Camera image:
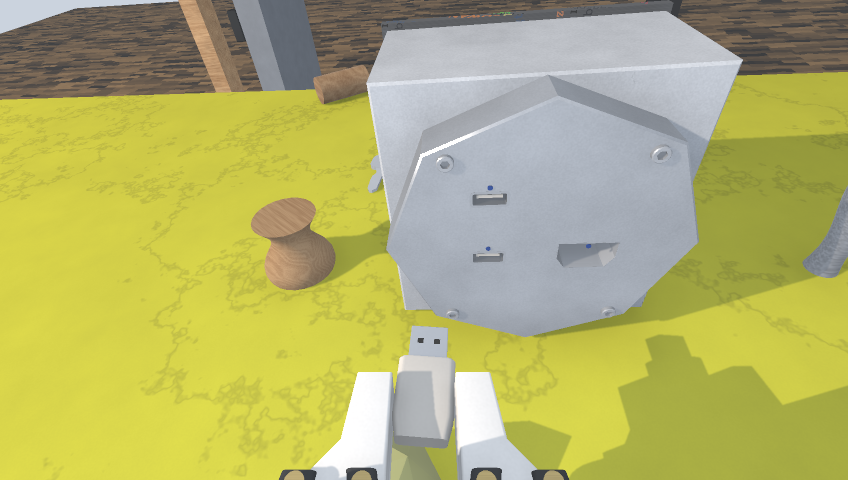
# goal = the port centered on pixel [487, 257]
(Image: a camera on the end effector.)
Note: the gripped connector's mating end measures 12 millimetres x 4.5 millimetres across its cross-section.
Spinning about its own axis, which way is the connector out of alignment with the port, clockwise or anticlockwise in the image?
It's out clockwise.
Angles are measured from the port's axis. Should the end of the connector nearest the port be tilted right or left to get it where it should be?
left
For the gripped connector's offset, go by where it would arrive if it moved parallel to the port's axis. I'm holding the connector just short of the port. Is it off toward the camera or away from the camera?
It's off toward the camera.
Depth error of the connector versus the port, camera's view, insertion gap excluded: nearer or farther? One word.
nearer
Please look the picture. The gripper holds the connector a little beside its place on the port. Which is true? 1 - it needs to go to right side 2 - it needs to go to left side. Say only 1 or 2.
1
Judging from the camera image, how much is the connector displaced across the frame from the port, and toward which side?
22.0 mm toward the left
